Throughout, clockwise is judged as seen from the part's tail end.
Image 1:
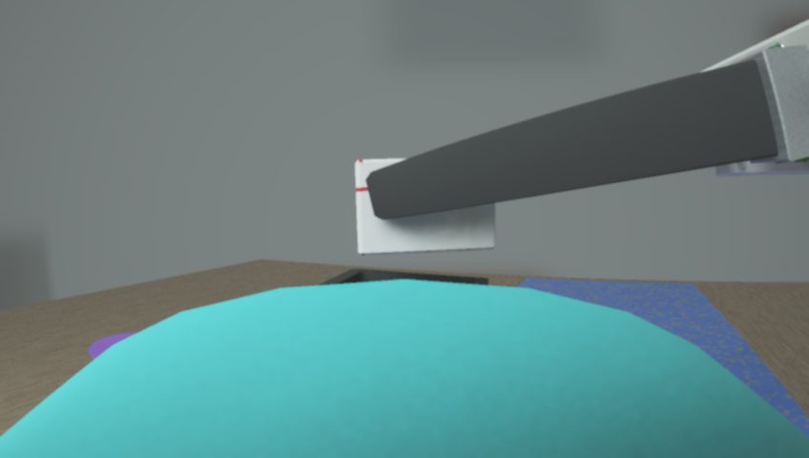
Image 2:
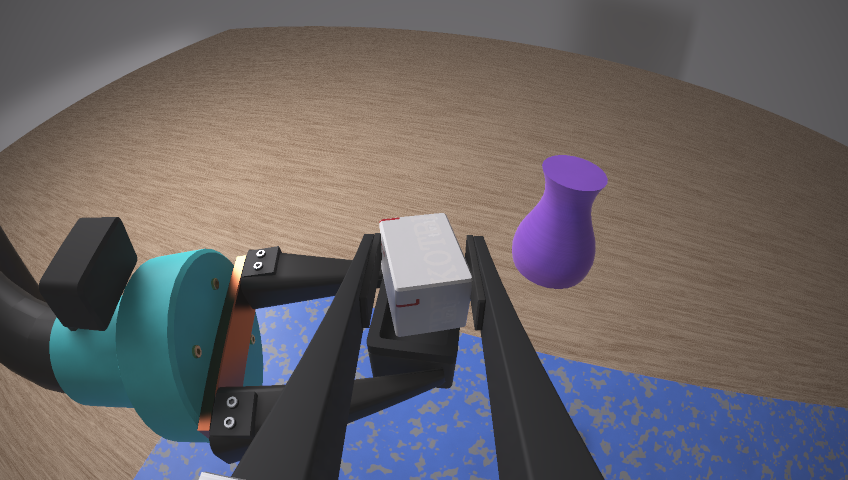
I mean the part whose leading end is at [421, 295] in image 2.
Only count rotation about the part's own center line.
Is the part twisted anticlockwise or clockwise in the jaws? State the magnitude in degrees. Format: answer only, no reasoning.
Anticlockwise, 13 deg
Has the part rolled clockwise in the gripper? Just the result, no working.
No
